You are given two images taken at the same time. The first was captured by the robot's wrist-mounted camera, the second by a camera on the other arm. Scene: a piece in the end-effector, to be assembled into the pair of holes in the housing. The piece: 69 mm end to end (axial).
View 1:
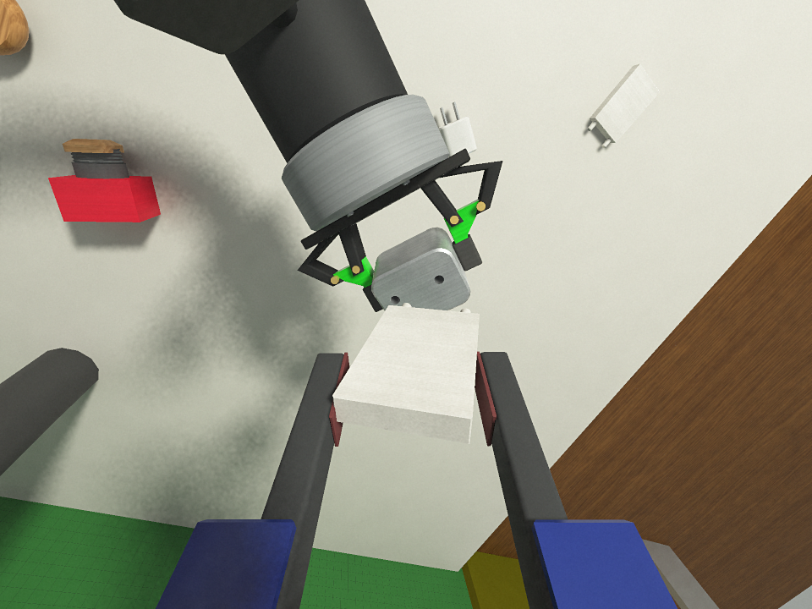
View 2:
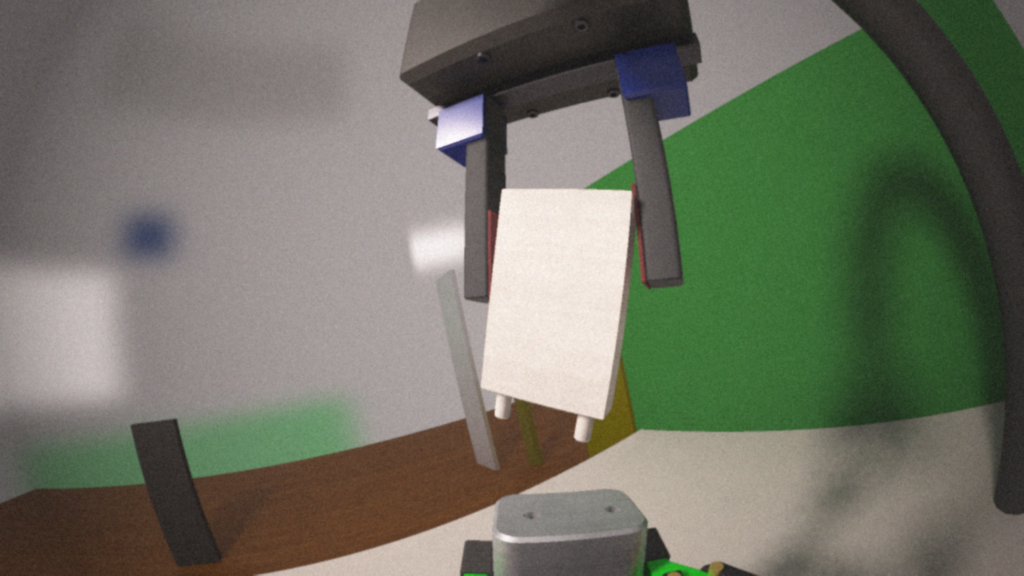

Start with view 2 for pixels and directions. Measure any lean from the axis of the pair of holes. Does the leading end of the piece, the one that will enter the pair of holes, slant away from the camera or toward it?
away
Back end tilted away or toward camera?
toward
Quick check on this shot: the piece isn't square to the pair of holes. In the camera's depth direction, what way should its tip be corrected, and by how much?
Toward the camera, 11°
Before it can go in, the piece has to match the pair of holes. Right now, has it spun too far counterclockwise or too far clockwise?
clockwise
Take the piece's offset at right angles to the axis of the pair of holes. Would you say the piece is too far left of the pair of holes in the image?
Yes
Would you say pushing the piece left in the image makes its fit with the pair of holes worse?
Yes
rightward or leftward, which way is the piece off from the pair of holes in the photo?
leftward
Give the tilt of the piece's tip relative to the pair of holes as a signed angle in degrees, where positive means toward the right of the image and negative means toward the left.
-9°
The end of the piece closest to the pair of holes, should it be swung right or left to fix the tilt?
It should be swung right.
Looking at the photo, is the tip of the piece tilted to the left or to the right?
To the left.
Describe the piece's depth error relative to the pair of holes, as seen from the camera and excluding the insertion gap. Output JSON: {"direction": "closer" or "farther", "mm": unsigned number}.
{"direction": "closer", "mm": 4}
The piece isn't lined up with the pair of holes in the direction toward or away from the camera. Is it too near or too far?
Too near
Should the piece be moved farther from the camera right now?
Yes
